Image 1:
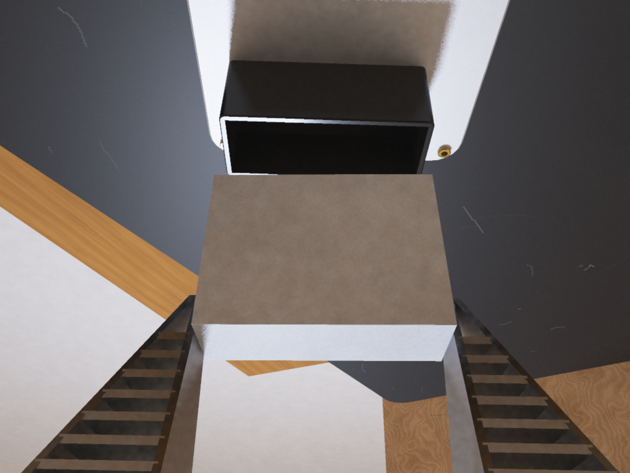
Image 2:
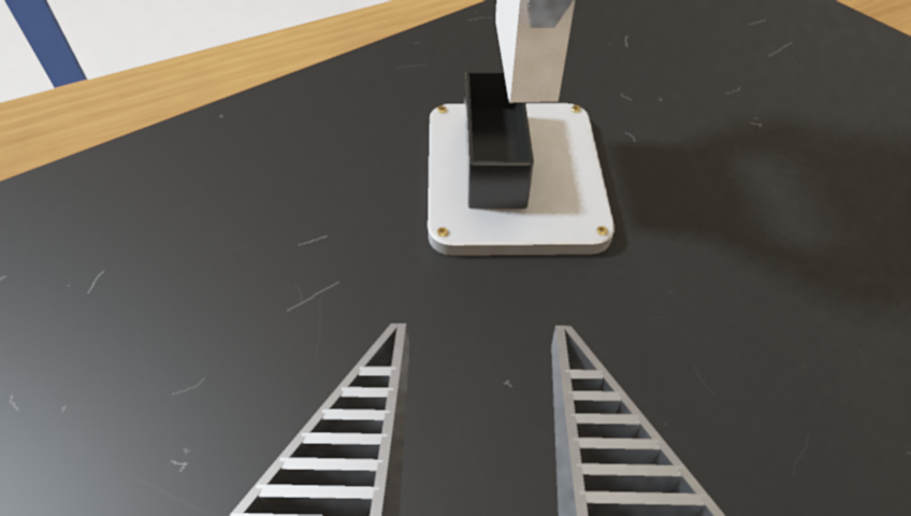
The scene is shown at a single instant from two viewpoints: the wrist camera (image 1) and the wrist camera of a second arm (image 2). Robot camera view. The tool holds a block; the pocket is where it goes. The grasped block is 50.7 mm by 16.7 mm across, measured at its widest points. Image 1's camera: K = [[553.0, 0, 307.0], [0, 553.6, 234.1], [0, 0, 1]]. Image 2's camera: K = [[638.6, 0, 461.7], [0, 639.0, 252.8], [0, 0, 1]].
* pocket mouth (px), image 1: (325,151)
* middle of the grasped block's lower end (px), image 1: (322,197)
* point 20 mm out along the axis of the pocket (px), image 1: (324,205)
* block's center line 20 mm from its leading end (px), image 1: (322,266)
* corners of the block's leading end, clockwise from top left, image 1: (214,174), (432,173), (421,218), (224,218)
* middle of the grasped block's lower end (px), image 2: (524,58)
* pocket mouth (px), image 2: (497,113)
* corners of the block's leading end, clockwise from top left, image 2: (496,20), (538,19), (558,101), (509,102)
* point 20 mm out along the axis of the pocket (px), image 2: (500,70)
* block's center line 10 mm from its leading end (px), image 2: (527,33)
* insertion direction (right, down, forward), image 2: [-0.01, 0.64, 0.77]
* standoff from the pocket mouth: 24.6 mm
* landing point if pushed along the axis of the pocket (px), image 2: (519,112)
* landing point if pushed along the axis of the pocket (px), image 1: (323,127)

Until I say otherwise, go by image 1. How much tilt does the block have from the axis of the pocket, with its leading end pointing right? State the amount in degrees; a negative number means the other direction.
-1

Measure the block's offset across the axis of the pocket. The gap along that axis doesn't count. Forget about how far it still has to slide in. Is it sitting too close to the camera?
Yes

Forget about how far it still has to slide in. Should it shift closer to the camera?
No

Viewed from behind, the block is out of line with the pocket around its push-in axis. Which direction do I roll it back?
Clockwise

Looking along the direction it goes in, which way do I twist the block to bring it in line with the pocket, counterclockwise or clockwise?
Twist it 2° clockwise.

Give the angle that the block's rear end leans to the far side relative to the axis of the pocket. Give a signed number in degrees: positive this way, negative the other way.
0

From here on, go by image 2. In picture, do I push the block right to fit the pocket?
No

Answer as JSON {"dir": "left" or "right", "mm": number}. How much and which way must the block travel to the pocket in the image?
{"dir": "left", "mm": 8.6}
